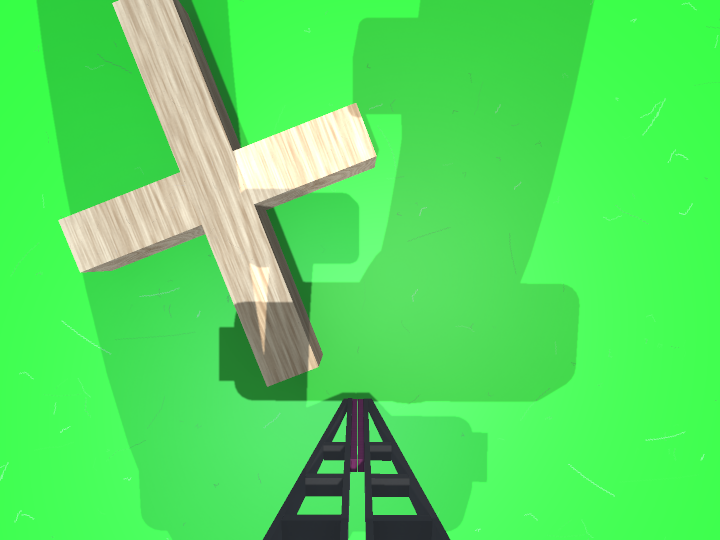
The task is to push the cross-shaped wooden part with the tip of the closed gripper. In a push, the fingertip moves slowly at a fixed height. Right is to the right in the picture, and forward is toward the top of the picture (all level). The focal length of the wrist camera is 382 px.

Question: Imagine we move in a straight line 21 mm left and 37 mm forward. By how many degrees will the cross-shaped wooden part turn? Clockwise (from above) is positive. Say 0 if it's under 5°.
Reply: 0

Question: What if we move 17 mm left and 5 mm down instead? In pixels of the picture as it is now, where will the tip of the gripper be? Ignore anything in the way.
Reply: [317, 399]
